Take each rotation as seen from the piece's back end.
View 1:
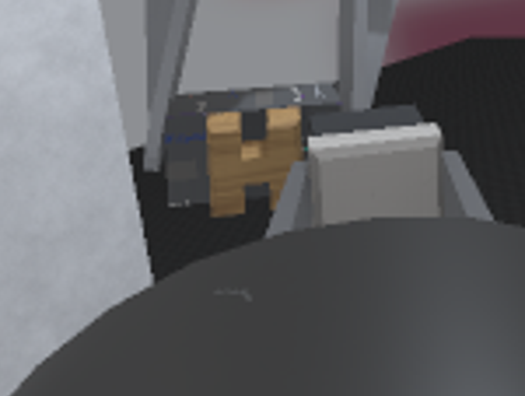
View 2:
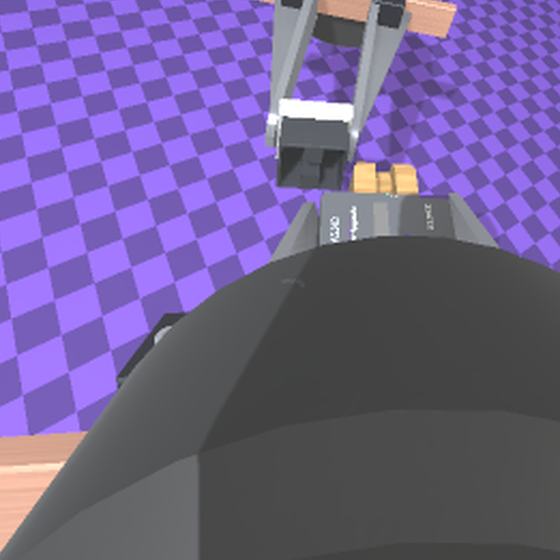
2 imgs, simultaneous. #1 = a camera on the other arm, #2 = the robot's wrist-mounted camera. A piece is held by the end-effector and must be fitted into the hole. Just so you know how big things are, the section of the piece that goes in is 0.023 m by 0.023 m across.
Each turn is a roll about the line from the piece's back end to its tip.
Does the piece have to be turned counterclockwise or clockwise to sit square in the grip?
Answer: Counterclockwise

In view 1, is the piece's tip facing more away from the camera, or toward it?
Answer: Toward
